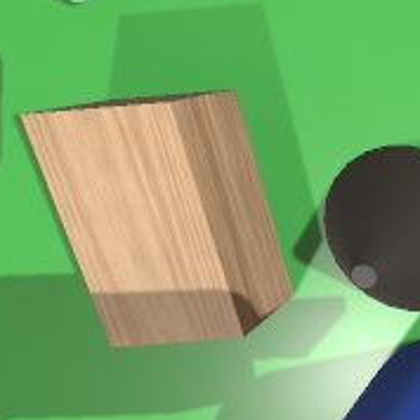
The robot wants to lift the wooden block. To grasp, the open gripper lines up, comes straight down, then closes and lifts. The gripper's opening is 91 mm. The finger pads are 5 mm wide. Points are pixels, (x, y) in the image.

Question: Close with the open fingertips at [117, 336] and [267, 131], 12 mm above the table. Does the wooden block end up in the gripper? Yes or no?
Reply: Yes
